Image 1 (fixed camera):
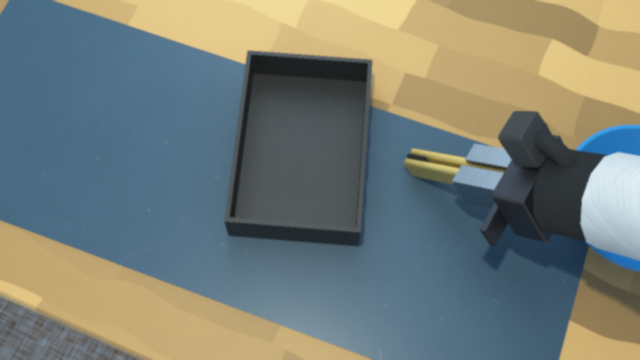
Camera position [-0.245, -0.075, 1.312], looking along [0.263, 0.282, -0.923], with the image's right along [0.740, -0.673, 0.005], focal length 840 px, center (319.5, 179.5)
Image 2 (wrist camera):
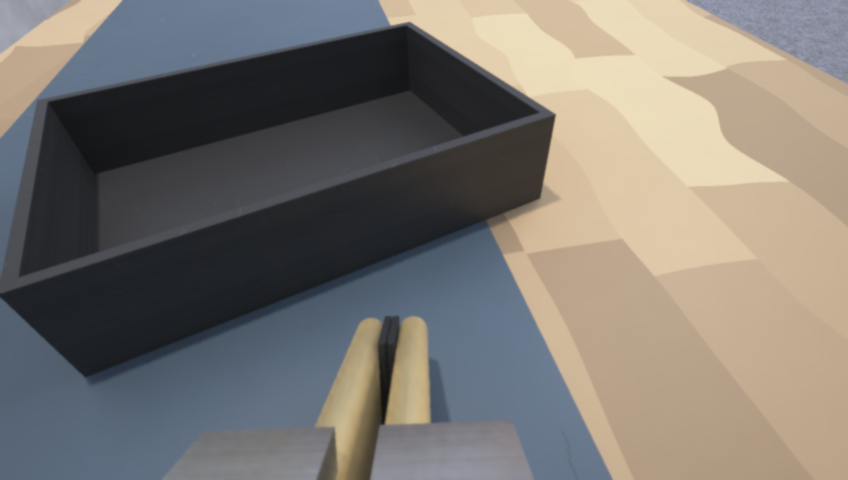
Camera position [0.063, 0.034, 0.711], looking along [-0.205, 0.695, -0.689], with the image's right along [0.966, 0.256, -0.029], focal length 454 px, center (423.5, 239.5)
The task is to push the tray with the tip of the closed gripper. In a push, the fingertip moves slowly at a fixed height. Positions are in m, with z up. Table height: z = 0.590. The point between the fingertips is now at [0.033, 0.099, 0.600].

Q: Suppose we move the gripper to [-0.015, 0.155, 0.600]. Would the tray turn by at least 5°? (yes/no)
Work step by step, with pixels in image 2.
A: The push goes from [393, 353] to [319, 206].
In image 2, it goes mostly up.
The center of mass is at [296, 163]. Projected to the push's height, it's at [297, 169].
The push's line passes through the center of mass.
Pushing up, through the center of mass, slides it with almost no turn.
Answer: no

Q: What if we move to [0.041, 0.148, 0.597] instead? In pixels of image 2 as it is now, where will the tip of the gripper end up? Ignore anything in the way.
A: [457, 245]
